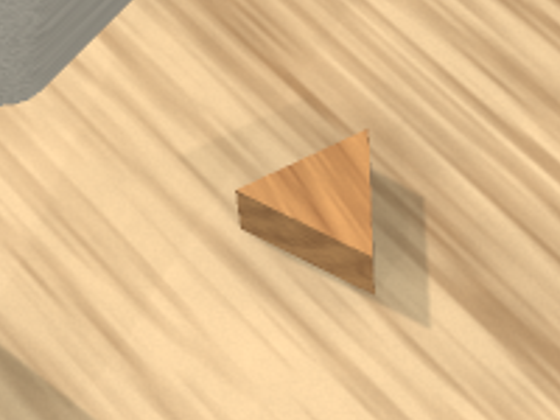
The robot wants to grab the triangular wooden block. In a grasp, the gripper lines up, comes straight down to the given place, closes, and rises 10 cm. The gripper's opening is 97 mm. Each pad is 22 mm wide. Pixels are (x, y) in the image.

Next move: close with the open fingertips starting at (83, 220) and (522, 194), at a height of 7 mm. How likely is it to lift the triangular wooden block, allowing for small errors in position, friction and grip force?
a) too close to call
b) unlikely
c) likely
c
